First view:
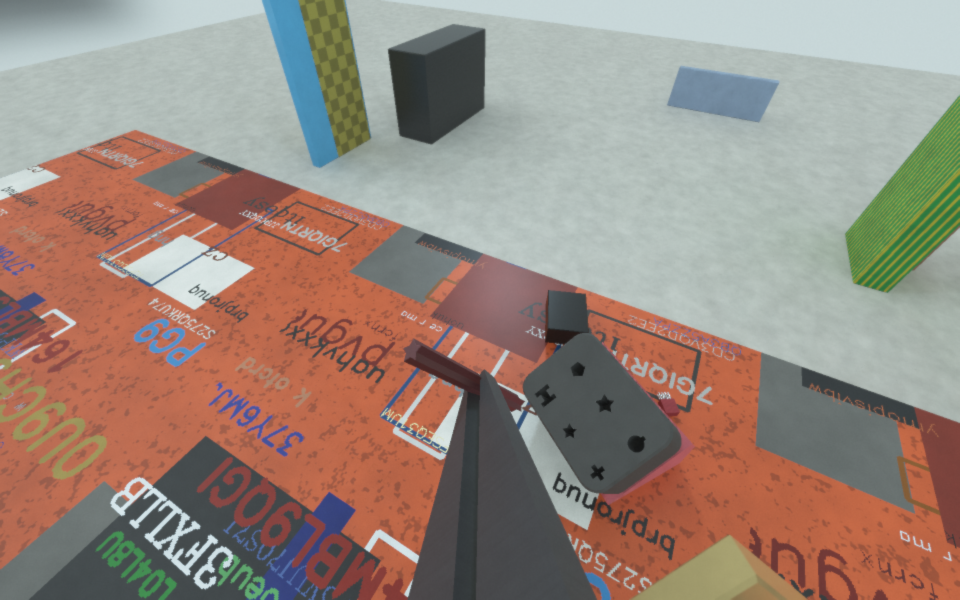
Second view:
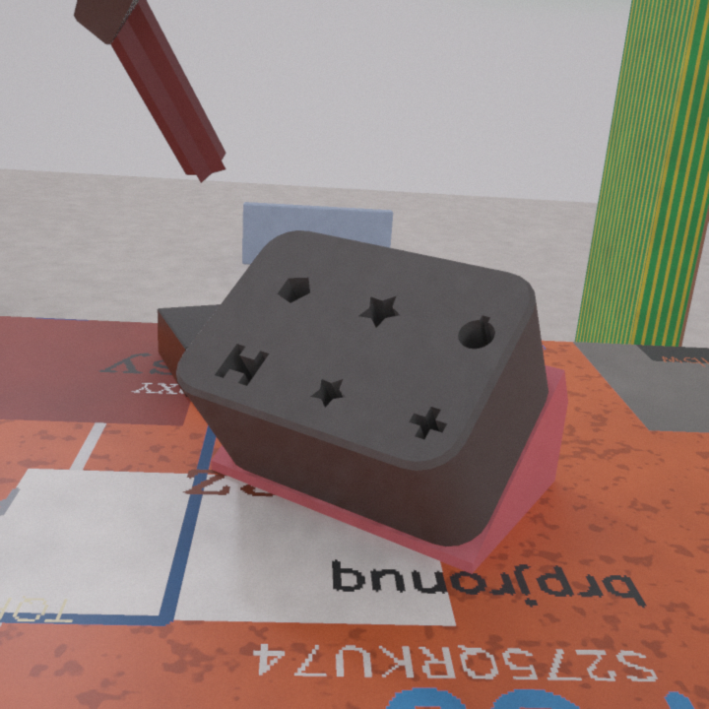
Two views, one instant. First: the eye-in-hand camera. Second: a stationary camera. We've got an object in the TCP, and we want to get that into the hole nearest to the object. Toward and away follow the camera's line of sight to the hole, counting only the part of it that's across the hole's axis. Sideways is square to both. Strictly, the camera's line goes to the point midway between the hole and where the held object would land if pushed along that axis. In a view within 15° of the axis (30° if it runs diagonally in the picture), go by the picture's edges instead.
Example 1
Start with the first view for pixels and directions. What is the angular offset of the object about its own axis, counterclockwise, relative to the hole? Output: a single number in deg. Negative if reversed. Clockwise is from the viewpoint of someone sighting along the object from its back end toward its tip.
0

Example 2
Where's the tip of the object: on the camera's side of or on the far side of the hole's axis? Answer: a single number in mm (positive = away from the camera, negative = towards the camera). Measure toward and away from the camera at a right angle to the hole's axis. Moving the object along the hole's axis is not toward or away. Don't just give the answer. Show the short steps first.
The first view: tip at (517, 404), hole at (569, 431)
The second view: tip at (208, 168), hole at (328, 391)
Let g be the gap along the axis, d the offset away from the first view's camera, and s the offset downward in the first view
s ≈ -2.7 mm
In the first view it looks 28.0 mm out along the axis: 0.34 g + 0.94 d + 0.01 s = 28.0
In the second view it looks 49.3 mm out along the axis: 0.64 g + 0.23 d - 0.73 s = 49.3
Solving: g = 72.7 mm, d = 3.5 mm
Answer: 3.5

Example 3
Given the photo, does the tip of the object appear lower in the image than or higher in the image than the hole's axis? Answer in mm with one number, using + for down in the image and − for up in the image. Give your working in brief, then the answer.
Tip at (517, 404), hole at (569, 431)
Gap along the axis ≈ 72.8 mm
Pushed straight in, it lands at (566, 425)
Its miss has a component of 4.2 px up in the image
Scale that way ≈ 1.59 px/mm
Offset = 4.2 / 1.59 = 2.6 mm
Answer: -2.6

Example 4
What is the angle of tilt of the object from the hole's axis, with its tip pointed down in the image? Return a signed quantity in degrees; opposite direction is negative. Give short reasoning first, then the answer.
Tip at (517, 404)
50 mm back along its center line: (461, 375)
If it were straight, that would be at (464, 381)
The difference has a component of 4.2 px up in the image
At about 2.47 px/mm, that's 4.2 / 2.47 = 1.7 mm
Its back end leans asin(1.7 / 50) = 2° that way, so its tip points down in the image
Answer: 2

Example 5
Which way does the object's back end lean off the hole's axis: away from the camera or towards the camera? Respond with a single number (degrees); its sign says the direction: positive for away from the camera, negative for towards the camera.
3

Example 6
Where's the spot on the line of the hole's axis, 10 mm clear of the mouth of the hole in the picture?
(564, 429)

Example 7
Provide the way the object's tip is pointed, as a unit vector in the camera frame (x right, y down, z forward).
[0.54, 0.43, 0.73]

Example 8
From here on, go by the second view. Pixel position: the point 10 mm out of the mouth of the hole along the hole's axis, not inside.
(317, 368)

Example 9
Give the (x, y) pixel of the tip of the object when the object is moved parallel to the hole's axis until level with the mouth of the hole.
(316, 386)
